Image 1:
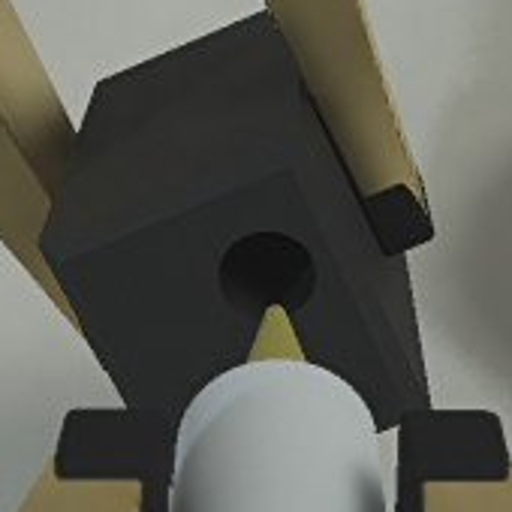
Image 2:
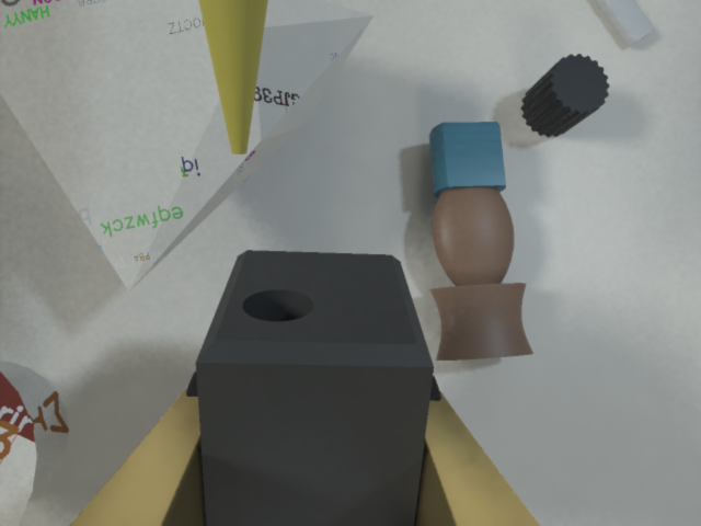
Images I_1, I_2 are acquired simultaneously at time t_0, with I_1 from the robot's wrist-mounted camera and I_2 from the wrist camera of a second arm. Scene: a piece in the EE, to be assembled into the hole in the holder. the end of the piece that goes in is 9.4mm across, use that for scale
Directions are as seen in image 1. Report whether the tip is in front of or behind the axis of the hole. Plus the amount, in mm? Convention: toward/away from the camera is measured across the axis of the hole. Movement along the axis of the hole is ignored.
In front, 8 mm
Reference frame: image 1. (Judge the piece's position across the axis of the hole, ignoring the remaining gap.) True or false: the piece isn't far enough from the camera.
True
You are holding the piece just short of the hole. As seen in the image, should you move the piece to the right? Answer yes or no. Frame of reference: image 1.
No
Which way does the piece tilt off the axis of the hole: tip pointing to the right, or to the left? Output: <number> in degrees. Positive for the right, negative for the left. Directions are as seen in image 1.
-0.8
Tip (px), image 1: [275, 314]
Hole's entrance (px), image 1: [267, 276]
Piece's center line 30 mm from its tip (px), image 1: [277, 499]
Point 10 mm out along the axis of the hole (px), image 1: [266, 318]
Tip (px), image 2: [239, 152]
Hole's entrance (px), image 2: [278, 304]
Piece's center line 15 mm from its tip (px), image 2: [234, 22]
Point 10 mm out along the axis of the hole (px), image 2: [278, 244]
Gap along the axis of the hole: 25 mm
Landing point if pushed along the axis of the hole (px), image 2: [243, 325]
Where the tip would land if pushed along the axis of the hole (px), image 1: [277, 209]
